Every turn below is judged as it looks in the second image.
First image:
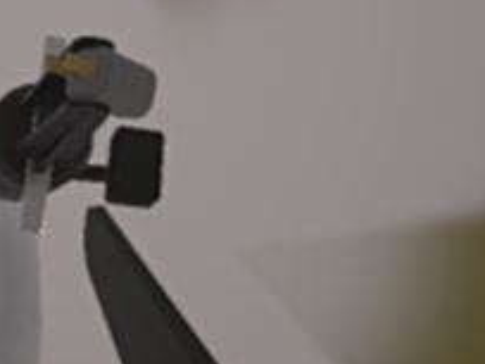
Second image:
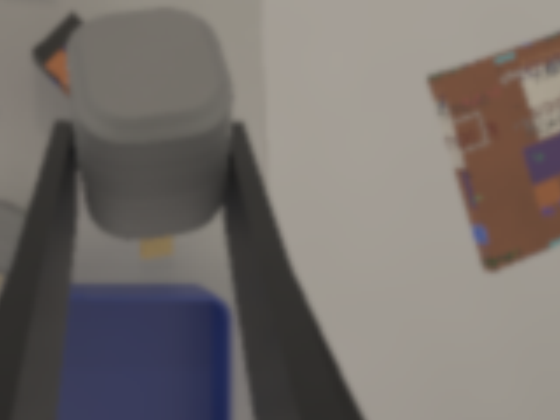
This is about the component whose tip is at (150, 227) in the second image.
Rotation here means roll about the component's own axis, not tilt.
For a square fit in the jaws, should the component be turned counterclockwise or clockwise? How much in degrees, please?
10° clockwise
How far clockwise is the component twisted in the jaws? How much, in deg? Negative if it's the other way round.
-10
